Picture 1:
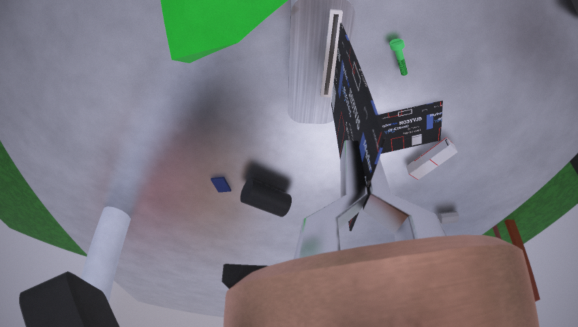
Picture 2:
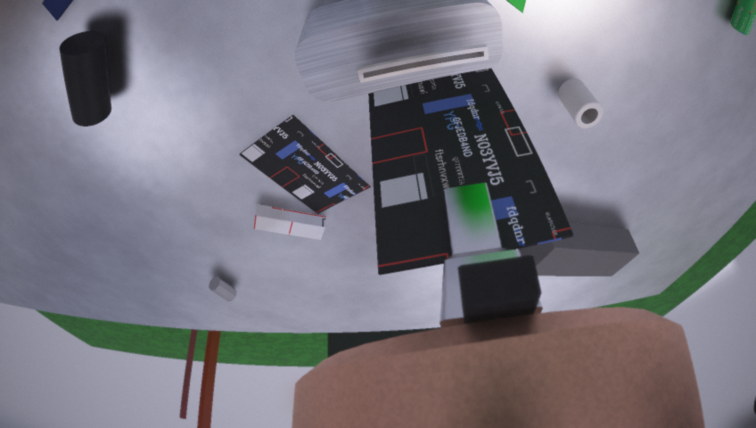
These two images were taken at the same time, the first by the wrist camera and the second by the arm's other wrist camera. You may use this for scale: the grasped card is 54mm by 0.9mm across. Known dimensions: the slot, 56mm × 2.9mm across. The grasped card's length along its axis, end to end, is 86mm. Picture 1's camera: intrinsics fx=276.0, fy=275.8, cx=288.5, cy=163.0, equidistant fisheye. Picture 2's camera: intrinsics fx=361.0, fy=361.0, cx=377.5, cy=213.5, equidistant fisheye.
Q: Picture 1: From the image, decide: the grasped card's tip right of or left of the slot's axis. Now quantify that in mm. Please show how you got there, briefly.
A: Tip at (336, 66), slot at (330, 57)
Gap along the axis ≈ 12.8 mm
Pushed straight in, it lands at (333, 56)
Its miss has a component of 2.6 px right
Scale that way ≈ 1.65 px/mm
Offset = 2.6 / 1.65 = 1.6 mm
=> 1.6 mm right
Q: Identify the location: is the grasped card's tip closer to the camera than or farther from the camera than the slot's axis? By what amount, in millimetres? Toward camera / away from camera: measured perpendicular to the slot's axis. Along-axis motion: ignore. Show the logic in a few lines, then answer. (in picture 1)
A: Picture 1: tip at (336, 66), slot at (330, 57)
Picture 2: tip at (430, 80), slot at (423, 63)
Let g be the gap along the axis, d the offset away from picture 1's camera, and s the offset to the right in picture 1
s ≈ 1.6 mm
In picture 1 it looks 6.0 mm out along the axis: 0.47 g + 0.88 d - 0.01 s = 6.0
In picture 2 it looks 0.4 mm across the axis (right is positive): -0.98 d + 0.22 s = 0.4
Solving: g = 12.9 mm, d = 0.0 mm
=> 0.0 mm
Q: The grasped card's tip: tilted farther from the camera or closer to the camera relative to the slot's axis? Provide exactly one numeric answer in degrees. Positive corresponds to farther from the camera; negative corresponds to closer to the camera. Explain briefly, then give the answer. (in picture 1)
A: If it were straight, the grasped card would be seen about 30° from end-on
It's seen about 30° from end-on
Its back end leans 30 - 30 = 0°
=> 0
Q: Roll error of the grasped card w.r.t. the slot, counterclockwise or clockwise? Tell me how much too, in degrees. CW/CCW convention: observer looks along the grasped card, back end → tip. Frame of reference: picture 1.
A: 2 degrees counterclockwise
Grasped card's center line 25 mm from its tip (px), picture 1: (342, 91)
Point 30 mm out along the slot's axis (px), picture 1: (337, 83)
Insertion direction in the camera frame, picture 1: [0.01, -0.76, 0.65]
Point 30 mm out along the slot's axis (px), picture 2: (435, 99)
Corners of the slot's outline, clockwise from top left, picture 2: (362, 73), (483, 51), (484, 56), (363, 78)
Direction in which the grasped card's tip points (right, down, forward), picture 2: [-0.05, -0.79, 0.61]
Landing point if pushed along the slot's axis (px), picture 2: (425, 65)
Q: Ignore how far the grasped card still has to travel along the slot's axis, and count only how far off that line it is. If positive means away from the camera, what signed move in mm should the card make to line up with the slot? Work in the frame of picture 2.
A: -1.5 mm
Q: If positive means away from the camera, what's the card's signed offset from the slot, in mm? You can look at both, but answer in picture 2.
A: +1.5 mm
